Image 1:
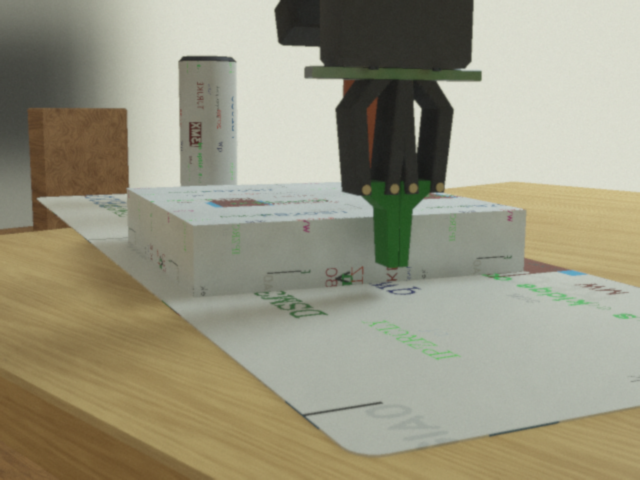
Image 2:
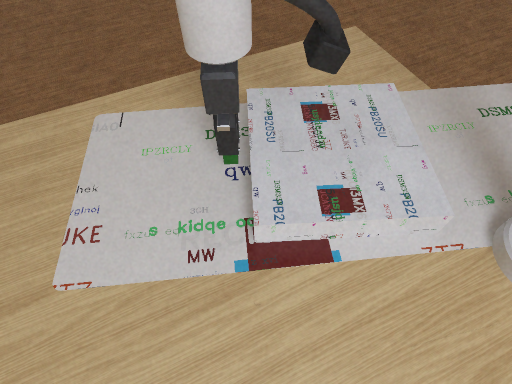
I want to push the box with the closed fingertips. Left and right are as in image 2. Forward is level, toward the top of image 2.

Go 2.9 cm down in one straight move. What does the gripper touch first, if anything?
The table
